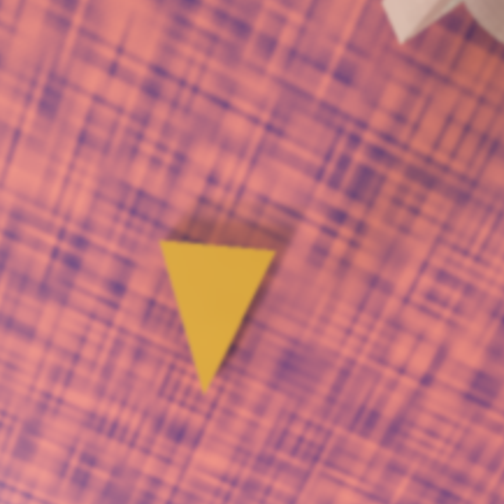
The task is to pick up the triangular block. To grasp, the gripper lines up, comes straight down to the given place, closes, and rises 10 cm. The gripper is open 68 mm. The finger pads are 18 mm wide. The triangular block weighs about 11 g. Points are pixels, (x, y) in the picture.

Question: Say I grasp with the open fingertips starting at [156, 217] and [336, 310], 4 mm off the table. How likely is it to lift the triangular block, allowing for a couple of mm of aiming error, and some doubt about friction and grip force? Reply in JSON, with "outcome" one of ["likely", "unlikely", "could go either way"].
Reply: {"outcome": "could go either way"}
